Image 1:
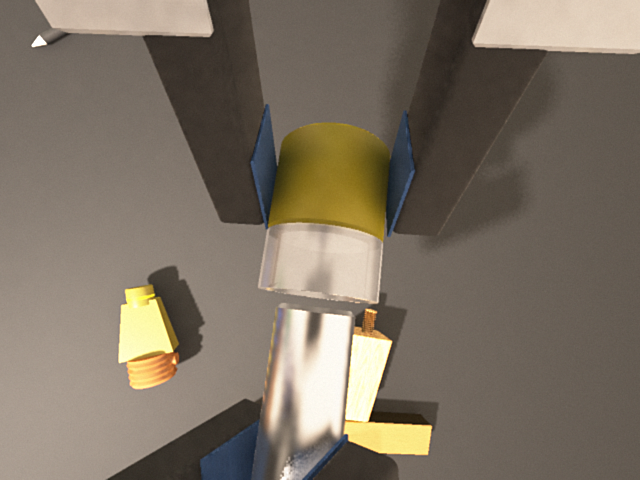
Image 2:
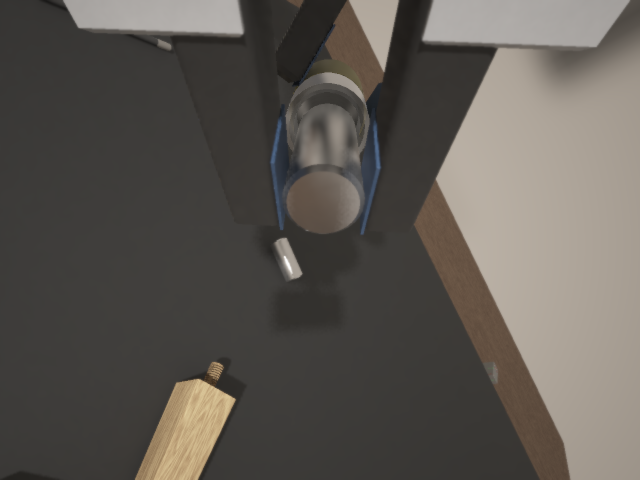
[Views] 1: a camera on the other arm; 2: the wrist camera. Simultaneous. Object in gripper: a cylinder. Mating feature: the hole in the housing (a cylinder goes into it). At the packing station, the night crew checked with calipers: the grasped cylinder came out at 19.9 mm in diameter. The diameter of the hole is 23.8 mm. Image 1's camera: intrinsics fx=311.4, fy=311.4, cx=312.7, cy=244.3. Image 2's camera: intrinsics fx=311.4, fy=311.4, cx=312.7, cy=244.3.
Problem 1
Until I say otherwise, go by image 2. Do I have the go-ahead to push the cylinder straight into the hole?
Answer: Yes. It's lined up and straight, so guide it straight in.
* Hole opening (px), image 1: (317, 295)
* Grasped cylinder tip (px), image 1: (316, 307)
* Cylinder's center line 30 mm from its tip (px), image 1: (300, 437)
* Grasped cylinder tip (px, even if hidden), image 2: (326, 132)
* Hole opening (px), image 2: (326, 129)
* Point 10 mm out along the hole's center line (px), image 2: (326, 141)
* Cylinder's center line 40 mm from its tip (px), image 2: (323, 194)
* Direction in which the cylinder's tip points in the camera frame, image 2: [0.05, -0.65, 0.75]
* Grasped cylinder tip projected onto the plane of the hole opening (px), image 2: (327, 129)
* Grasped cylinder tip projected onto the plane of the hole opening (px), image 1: (317, 295)
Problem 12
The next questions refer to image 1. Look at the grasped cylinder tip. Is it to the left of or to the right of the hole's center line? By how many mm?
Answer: 0.0 mm
